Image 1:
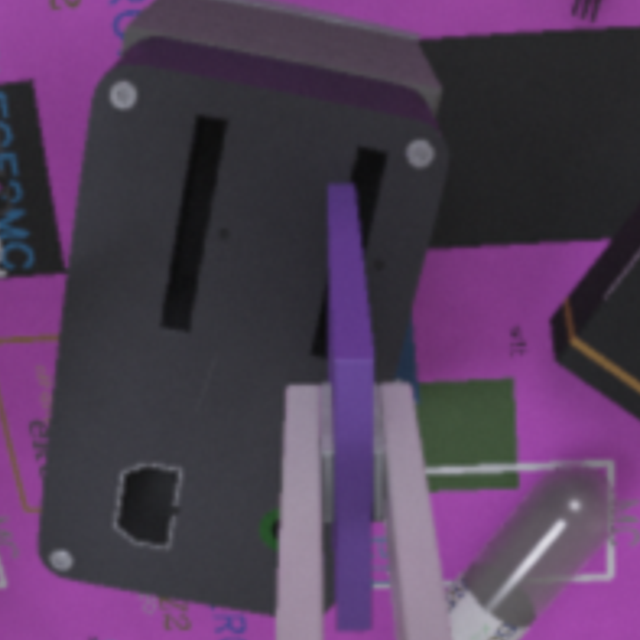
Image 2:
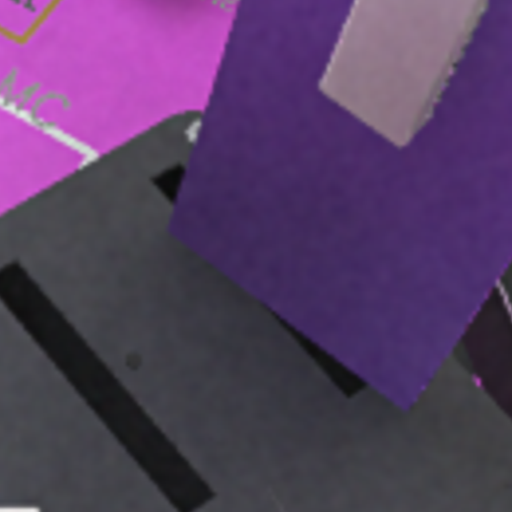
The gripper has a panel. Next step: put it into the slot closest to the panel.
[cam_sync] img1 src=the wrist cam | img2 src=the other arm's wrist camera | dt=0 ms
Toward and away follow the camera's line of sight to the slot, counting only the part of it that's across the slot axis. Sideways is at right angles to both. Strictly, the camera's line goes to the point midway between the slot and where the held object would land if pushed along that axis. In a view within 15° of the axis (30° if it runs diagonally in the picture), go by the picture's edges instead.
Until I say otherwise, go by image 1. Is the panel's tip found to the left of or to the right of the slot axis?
Left

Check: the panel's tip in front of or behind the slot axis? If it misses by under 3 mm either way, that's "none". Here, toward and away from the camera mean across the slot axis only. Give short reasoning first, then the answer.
Image 1: leading end at (341, 291), slot at (348, 258)
Image 2: leading end at (294, 309), slot at (262, 275)
Let g be the gap along the axis, d the offset away from image 1's camera, and s the offset to the right in image 1
s ≈ -1.7 mm
In image 1 it looks 5.8 mm out along the axis: 0.34 g + 0.94 d + 0.01 s = 5.8
In image 2 it looks -2.3 mm out along the axis: 0.56 g - 0.18 d + 0.81 s = -2.3
Solving: g = 0.3 mm, d = 6.1 mm
So: Behind

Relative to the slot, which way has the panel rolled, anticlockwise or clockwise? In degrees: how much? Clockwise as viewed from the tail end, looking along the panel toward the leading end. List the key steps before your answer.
Across its leading end, its midline runs from (328, 291) to (353, 291)
Matched to the slot, that would run from (328, 289) to (353, 293)
So it's rolled about 12° anticlockwise
So: 12 deg anticlockwise

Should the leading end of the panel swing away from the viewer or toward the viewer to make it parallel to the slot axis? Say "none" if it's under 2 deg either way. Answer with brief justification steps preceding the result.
If it were straight, the panel would be seen about 22° from end-on
It's seen about 22° from end-on
Its tail end leans 22 - 22 = 0°
So: none

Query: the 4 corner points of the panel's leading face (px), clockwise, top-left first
(327, 184), (354, 184), (353, 390), (328, 391)

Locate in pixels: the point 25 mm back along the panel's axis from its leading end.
(344, 350)

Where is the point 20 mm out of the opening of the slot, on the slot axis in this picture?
(351, 301)

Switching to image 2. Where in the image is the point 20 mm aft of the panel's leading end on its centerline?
(335, 226)

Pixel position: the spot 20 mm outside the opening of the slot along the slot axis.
(299, 190)

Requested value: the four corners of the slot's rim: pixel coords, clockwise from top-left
(151, 179), (180, 161), (377, 376), (349, 397)

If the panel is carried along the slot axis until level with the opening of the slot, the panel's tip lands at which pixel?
(294, 310)

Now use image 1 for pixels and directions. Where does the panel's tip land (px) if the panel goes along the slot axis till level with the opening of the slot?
(341, 291)

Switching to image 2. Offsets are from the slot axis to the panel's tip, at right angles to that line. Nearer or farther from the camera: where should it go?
farther

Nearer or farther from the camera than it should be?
nearer
